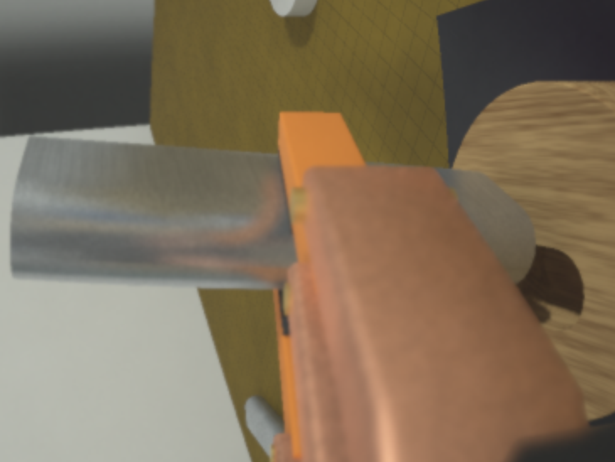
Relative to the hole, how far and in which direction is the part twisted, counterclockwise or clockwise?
It's twisted 25° clockwise.
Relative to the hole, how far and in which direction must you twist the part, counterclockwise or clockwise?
Twist it 25° counterclockwise.
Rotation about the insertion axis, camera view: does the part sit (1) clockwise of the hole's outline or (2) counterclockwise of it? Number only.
1
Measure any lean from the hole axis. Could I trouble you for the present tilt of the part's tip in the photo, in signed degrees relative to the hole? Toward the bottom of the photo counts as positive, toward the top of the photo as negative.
+9°
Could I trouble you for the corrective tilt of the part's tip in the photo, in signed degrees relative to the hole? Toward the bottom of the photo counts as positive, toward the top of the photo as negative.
-9°
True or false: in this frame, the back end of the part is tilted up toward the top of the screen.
True
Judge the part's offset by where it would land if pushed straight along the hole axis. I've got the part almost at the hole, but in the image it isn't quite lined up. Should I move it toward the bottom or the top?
bottom
